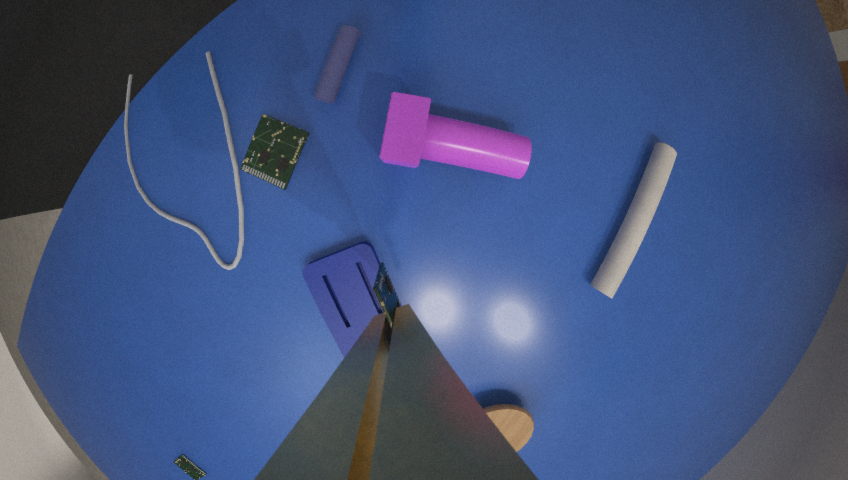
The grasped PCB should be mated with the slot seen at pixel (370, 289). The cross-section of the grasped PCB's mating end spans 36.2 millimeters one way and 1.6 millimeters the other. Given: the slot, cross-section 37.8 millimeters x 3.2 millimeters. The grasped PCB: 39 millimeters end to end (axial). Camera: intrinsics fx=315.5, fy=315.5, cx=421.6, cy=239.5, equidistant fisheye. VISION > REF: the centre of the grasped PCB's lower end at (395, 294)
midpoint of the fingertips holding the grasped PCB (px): (393, 313)
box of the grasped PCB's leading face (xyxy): [380, 261, 409, 324]
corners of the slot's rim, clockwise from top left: (355, 263), (360, 261), (384, 315), (379, 316)
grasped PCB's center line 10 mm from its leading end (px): (394, 301)
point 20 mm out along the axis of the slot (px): (366, 301)
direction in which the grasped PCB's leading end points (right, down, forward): [-0.05, -0.18, 0.98]
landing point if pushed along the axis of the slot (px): (396, 276)
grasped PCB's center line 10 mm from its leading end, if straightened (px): (394, 301)
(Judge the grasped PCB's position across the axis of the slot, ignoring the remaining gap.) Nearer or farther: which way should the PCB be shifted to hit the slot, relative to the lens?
Farther
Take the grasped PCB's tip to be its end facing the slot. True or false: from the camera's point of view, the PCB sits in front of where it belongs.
True
